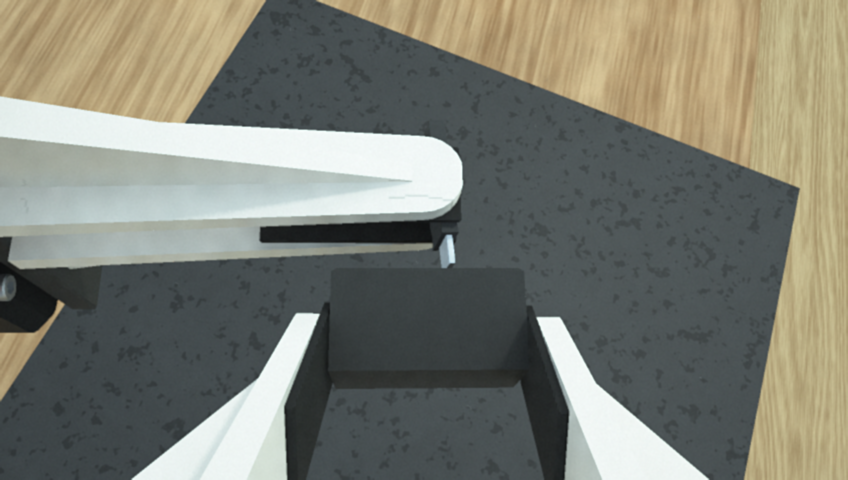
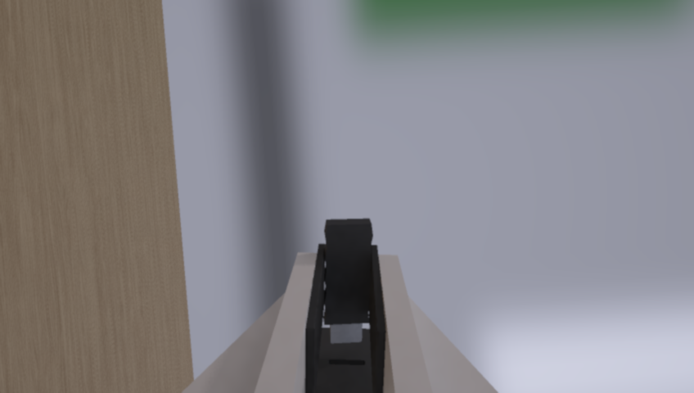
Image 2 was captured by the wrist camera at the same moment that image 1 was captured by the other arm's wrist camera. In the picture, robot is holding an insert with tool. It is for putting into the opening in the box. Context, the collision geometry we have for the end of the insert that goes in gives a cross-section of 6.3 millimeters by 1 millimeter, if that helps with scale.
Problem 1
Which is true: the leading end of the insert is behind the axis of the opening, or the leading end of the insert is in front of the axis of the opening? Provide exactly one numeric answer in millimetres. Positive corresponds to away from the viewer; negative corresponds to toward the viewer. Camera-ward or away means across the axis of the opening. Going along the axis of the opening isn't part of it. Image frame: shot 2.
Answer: 4
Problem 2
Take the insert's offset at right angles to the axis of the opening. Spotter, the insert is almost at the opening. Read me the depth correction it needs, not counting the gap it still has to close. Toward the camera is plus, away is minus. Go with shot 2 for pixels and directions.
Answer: +4 mm
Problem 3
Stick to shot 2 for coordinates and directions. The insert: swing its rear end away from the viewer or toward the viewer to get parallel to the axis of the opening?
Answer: away
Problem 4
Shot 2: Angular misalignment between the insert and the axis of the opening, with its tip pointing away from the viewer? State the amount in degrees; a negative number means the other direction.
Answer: 5.1
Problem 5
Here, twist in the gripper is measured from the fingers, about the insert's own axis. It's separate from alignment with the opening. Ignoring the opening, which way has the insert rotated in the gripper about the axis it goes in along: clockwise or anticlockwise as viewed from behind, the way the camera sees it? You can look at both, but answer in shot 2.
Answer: anticlockwise
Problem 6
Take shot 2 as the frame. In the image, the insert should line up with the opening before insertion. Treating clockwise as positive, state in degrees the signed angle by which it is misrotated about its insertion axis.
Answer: -7.2°
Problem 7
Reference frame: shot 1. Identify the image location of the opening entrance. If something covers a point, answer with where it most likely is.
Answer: (427, 282)
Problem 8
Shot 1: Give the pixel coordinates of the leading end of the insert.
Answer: (448, 268)
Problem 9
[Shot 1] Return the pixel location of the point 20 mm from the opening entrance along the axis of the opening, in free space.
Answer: (425, 172)
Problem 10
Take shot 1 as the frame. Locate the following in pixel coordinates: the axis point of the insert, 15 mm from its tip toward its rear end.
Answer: (438, 186)
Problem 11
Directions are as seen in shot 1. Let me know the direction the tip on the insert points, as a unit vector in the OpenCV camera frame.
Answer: [0.10, 0.94, -0.34]
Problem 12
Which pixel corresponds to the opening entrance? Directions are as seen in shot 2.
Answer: (346, 362)
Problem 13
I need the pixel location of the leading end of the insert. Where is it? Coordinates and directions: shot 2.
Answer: (345, 341)
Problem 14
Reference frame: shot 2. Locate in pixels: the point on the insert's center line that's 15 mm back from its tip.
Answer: (347, 273)
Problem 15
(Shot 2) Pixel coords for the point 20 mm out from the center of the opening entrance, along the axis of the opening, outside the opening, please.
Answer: (349, 266)
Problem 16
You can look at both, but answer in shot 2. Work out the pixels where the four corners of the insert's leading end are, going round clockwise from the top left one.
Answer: (329, 340), (361, 339), (361, 341), (330, 343)
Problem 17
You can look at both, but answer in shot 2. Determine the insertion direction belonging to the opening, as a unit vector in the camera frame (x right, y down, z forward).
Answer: [-0.02, 0.96, 0.28]
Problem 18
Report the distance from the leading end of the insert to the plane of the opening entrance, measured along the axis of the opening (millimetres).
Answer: 3
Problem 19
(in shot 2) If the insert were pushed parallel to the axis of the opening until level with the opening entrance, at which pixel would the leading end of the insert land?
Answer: (345, 352)
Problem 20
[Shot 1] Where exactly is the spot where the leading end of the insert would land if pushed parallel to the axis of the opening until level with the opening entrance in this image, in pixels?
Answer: (449, 283)
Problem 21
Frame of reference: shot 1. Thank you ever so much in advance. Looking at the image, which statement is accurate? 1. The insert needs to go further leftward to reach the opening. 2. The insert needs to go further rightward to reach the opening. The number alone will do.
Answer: 1
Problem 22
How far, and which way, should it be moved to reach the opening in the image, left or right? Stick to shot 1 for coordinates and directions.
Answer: 4 mm left
